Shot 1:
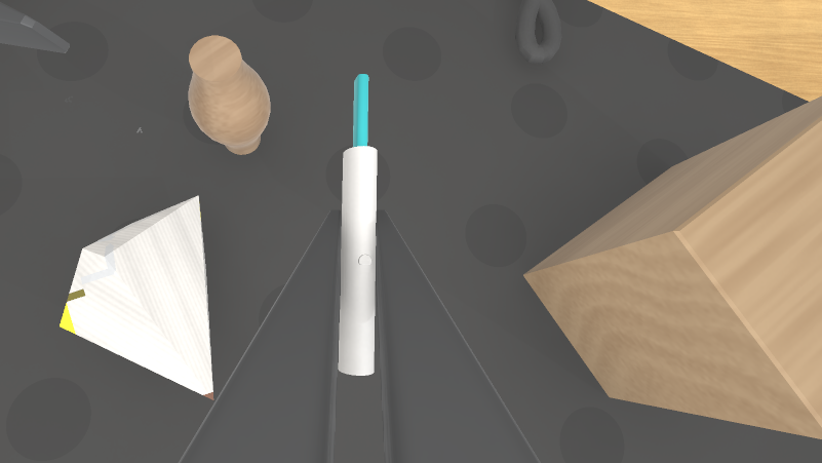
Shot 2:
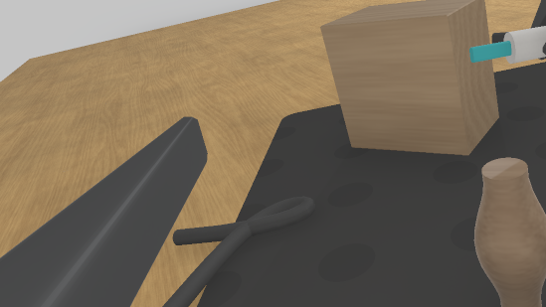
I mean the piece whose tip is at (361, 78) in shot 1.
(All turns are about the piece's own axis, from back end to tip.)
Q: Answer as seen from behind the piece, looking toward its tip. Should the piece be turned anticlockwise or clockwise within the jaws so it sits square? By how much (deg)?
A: anticlockwise, 14 deg
